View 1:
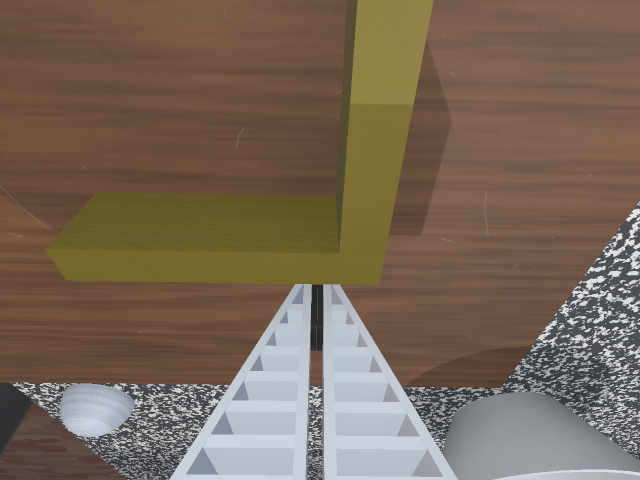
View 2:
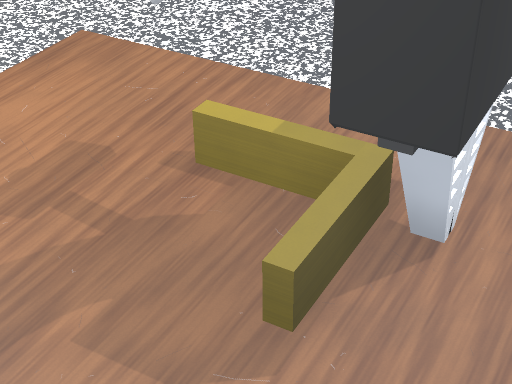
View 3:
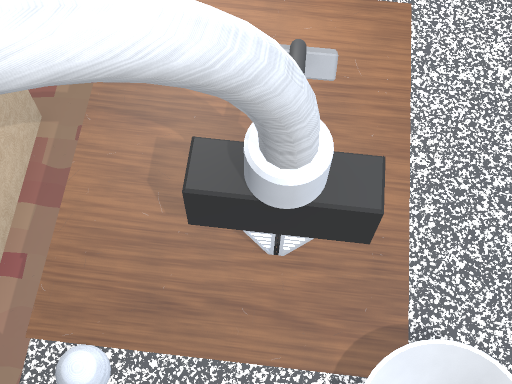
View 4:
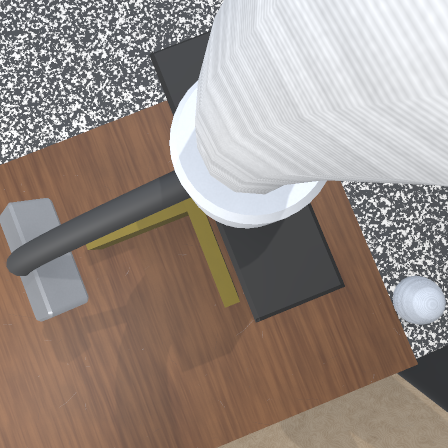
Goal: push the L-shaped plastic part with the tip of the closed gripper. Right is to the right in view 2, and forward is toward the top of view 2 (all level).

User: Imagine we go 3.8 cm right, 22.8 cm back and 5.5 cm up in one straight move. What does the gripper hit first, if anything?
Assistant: Nothing
